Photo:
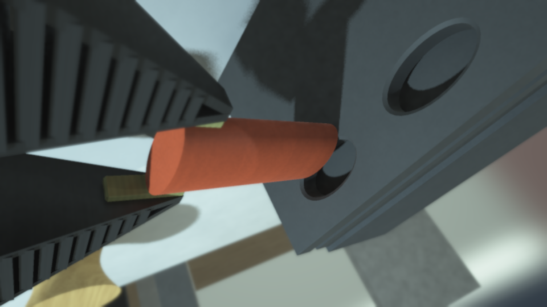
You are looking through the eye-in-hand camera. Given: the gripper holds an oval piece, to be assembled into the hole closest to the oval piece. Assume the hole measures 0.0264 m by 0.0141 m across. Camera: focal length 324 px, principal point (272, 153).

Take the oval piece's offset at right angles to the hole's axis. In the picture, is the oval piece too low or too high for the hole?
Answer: It's too high in the picture.
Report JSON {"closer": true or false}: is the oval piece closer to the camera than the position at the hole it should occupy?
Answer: {"closer": false}
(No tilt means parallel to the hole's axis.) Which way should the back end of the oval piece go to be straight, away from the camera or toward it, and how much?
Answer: Away from the camera, 3 degrees.
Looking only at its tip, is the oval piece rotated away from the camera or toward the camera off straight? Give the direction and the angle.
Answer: Away from the camera, 3°
